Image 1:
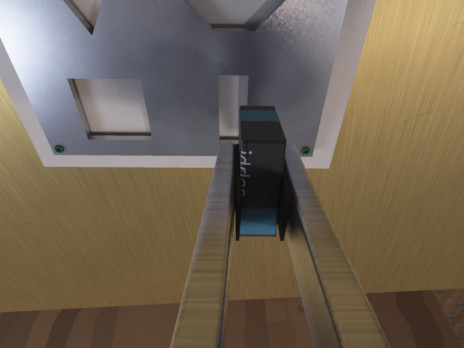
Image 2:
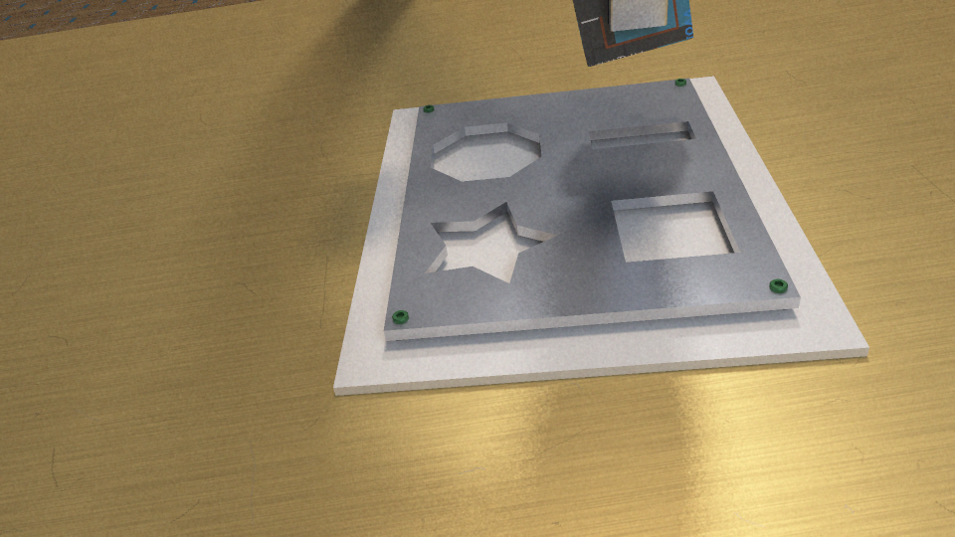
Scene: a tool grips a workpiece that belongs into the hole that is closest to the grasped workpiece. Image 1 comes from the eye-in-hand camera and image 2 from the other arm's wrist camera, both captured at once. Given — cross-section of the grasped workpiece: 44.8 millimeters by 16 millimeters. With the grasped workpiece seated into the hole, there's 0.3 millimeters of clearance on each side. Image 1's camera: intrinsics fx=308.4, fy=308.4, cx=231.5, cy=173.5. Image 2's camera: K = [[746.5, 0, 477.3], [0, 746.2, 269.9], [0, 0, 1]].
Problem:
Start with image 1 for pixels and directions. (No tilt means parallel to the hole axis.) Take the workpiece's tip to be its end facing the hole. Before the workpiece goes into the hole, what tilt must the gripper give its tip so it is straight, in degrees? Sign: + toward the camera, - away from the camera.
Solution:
+10.0°
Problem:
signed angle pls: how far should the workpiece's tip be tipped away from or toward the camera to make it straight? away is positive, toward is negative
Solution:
-10.0°
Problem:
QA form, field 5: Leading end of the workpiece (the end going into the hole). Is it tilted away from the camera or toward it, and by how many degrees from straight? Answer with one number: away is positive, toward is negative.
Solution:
10.0°
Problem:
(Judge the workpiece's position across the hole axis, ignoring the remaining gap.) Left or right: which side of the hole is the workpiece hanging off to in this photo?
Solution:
right
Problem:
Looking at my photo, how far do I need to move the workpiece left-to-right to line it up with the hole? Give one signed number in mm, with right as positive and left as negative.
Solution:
-11 mm
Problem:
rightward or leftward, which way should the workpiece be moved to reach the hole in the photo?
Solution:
leftward
